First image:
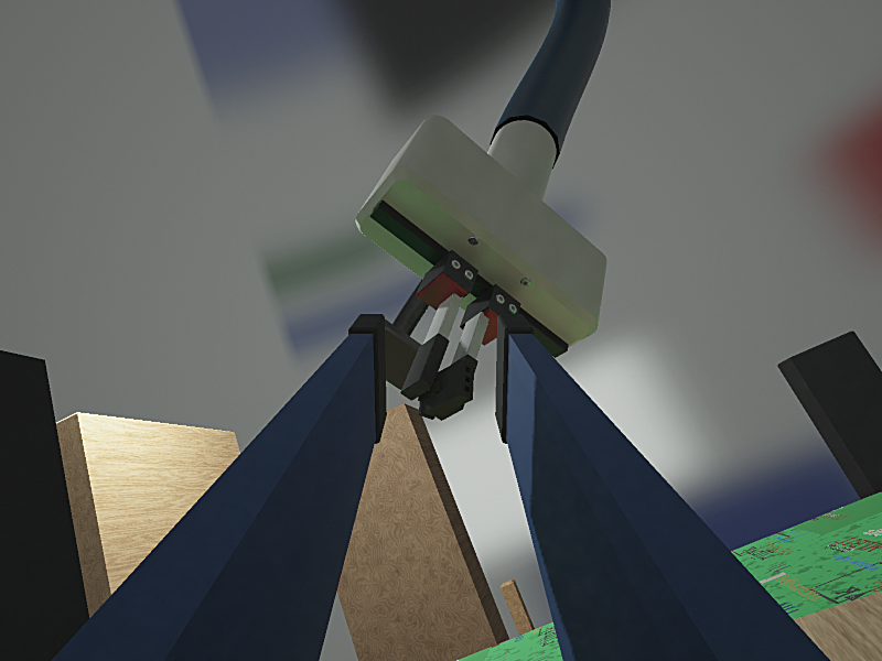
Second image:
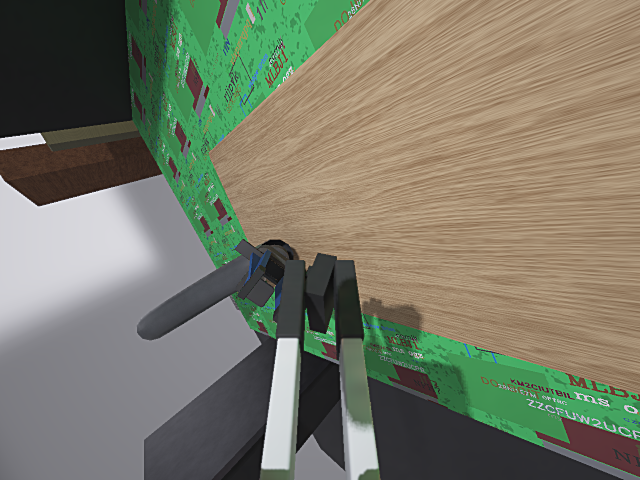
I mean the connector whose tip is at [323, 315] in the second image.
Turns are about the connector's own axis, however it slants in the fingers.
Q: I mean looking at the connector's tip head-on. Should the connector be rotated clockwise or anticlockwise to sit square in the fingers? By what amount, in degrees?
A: 17° clockwise
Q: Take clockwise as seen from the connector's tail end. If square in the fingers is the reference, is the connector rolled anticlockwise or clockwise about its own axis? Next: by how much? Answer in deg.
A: 17° clockwise
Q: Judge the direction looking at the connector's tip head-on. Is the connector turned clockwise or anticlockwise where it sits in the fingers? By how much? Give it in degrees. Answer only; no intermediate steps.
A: 17° anticlockwise
